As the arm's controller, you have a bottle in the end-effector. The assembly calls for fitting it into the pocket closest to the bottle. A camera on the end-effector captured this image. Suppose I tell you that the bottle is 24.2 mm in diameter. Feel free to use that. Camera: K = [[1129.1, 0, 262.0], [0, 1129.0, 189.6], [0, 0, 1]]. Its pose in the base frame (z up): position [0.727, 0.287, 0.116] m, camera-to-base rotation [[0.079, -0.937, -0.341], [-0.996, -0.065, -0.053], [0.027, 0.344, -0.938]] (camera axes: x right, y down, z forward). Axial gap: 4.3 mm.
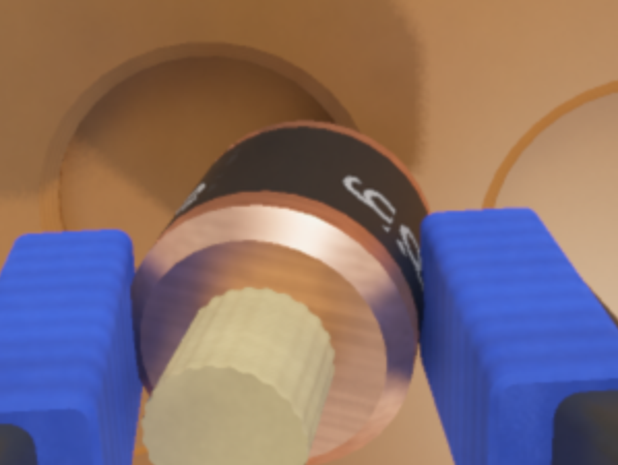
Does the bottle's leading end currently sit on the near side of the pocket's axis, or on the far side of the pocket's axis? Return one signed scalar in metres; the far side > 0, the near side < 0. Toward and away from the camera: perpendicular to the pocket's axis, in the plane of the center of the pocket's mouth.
0.001
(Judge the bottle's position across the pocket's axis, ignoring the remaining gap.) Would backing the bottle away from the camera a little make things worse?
Yes
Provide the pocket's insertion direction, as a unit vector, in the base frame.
[0.00, 0.00, -1.00]
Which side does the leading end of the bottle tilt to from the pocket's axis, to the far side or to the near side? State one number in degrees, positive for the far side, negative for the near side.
-1.1
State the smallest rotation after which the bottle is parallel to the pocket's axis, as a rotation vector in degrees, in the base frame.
[14, 3, 0]
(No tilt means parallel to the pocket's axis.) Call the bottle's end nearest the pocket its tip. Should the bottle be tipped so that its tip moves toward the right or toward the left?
Its tip should move toward the left.
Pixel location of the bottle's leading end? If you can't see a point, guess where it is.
x=315, y=229
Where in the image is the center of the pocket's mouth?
x=208, y=208
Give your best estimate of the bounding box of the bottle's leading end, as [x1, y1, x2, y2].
[217, 134, 416, 318]
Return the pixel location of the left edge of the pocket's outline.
x=57, y=218
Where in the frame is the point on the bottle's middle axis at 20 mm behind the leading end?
x=273, y=324
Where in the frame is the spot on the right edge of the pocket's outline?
x=359, y=197
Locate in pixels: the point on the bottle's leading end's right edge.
x=416, y=232
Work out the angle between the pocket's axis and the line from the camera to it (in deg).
21.1
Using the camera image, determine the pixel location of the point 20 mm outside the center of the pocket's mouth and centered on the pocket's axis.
x=204, y=291
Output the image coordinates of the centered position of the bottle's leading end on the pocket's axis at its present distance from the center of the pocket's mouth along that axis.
x=207, y=223
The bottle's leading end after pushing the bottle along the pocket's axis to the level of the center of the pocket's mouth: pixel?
x=312, y=214
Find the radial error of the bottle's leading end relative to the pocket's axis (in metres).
0.011
